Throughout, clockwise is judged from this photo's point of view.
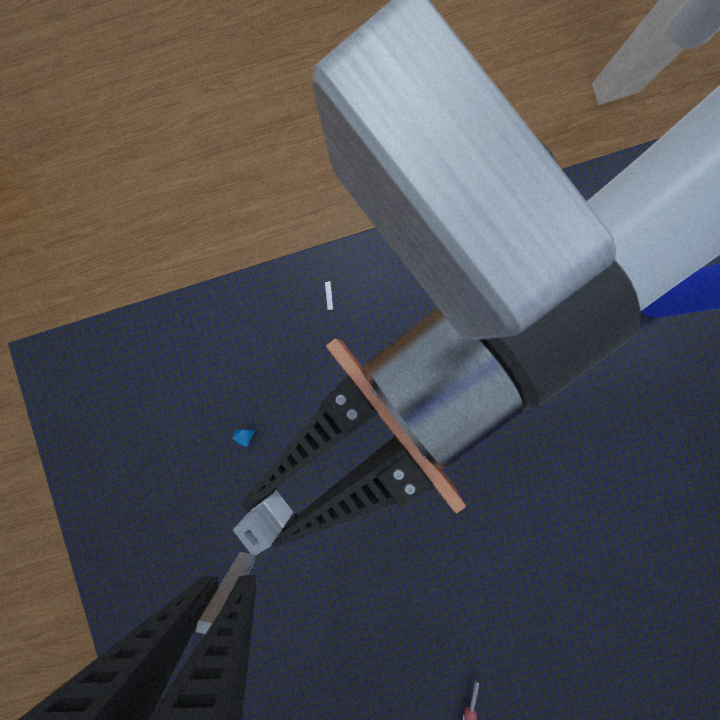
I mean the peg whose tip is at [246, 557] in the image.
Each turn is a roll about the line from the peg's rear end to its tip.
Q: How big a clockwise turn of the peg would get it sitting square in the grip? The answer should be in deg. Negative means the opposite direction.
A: -14

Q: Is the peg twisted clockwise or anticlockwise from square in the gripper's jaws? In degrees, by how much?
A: 14° clockwise
